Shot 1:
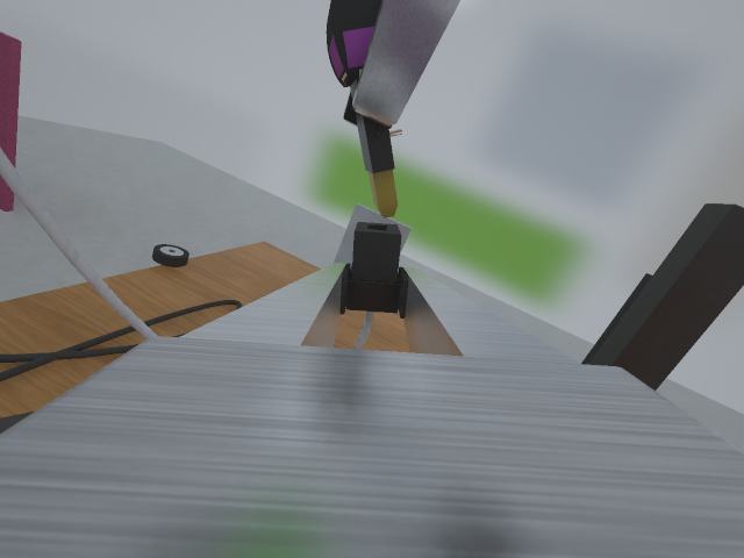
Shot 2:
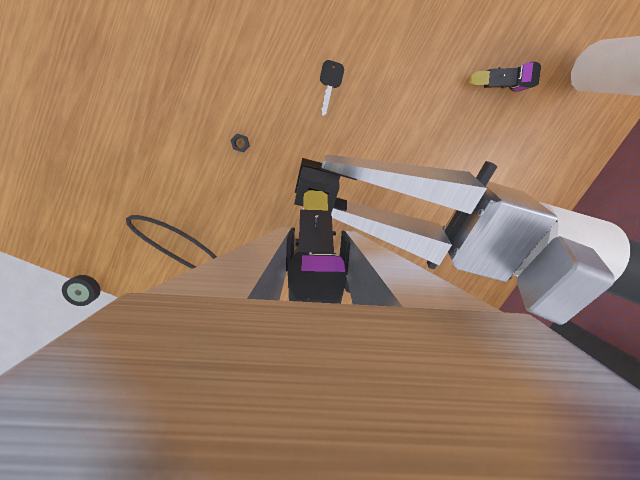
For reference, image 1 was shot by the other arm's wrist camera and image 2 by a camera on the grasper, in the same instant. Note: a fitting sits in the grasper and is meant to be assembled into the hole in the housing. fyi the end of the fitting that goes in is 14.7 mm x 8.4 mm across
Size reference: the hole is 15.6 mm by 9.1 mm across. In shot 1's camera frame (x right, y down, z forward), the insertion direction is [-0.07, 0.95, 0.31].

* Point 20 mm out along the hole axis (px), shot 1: (381, 182)
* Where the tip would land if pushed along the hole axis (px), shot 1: (386, 227)
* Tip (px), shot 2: (315, 193)
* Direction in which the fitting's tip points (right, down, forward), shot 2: [-0.02, -0.75, 0.66]
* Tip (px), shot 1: (387, 215)
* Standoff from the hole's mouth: 5.4 mm
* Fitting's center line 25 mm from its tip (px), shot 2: (315, 220)
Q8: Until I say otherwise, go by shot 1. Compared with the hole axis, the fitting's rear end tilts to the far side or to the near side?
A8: Near side
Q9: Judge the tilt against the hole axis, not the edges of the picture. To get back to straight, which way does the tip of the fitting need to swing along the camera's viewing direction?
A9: Toward the camera
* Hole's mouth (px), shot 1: (377, 227)
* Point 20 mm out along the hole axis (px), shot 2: (315, 209)
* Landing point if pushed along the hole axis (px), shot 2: (315, 190)
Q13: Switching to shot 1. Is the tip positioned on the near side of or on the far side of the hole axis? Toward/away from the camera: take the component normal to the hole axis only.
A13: Far side
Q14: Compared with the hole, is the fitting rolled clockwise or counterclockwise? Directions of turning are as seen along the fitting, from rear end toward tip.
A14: Counterclockwise
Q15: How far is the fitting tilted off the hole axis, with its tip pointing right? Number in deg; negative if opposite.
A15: +14
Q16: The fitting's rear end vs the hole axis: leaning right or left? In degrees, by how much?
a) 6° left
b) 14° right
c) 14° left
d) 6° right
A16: c
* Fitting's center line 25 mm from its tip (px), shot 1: (377, 159)
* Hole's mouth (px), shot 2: (316, 196)
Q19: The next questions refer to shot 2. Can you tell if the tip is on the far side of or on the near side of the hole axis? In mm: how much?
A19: 4.2 mm to the near side
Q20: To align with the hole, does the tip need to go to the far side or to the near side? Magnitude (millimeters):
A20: 4.2 mm to the far side
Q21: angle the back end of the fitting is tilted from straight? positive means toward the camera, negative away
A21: -15°
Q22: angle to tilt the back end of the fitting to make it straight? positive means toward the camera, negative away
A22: +15°
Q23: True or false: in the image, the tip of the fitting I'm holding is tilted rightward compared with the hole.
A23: False
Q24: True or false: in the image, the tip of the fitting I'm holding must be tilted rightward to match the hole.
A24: True
